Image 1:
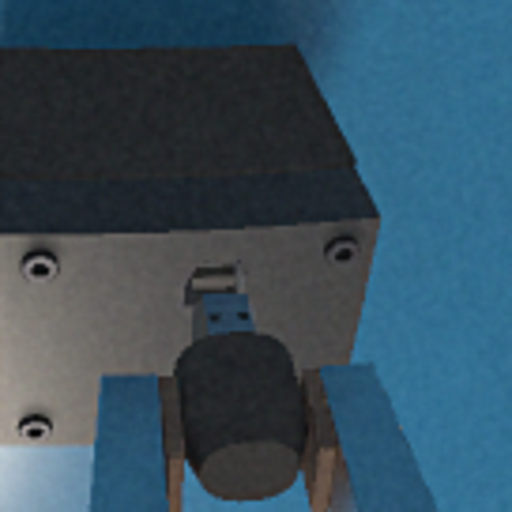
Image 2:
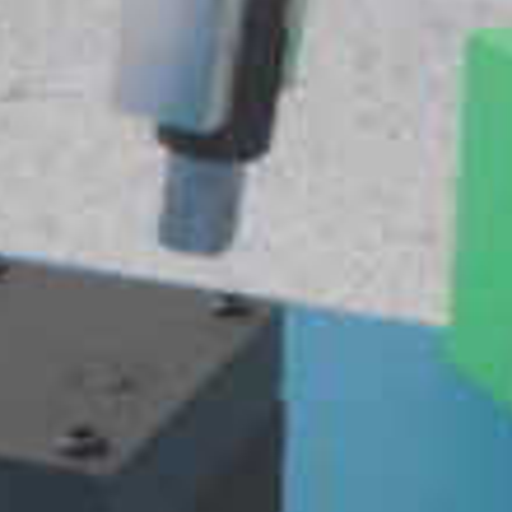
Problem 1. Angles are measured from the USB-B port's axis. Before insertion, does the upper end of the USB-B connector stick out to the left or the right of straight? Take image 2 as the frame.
right

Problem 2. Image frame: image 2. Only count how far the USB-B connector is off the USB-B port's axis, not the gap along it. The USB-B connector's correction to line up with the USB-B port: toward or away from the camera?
Away

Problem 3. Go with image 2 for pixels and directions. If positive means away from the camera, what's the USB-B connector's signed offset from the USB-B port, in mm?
-1.5 mm

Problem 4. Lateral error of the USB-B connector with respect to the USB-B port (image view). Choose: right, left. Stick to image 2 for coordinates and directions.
Right
